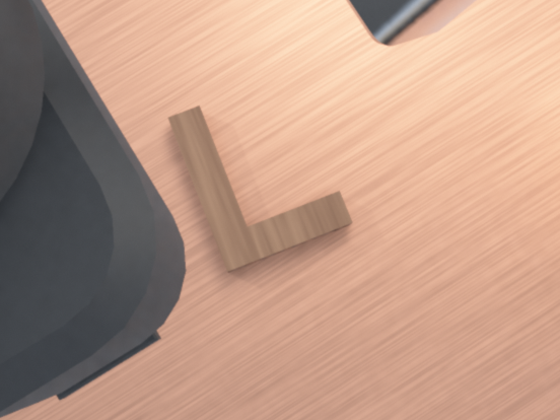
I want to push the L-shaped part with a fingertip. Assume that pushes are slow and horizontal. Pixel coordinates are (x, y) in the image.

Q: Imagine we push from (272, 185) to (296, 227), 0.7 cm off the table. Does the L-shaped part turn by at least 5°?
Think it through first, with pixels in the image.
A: In the image, it goes mostly down.
The center of mass is at (245, 202).
The push's line passes right of the center of mass.
Pushing down, right of the center of mass, turns it clockwise.
Answer: Yes.
